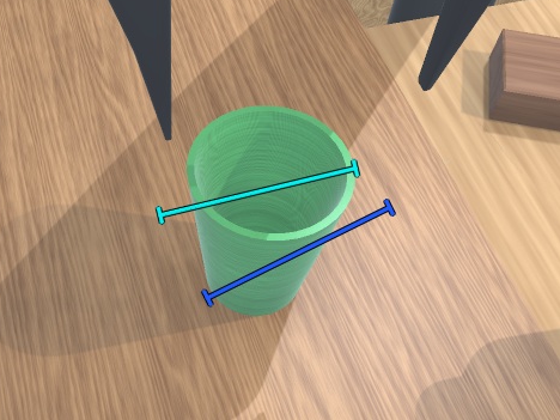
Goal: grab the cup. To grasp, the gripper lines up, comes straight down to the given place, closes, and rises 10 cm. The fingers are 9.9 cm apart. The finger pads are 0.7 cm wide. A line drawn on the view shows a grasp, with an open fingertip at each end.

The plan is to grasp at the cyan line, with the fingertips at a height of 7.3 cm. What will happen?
It's held firmly, and lifts cleanly.
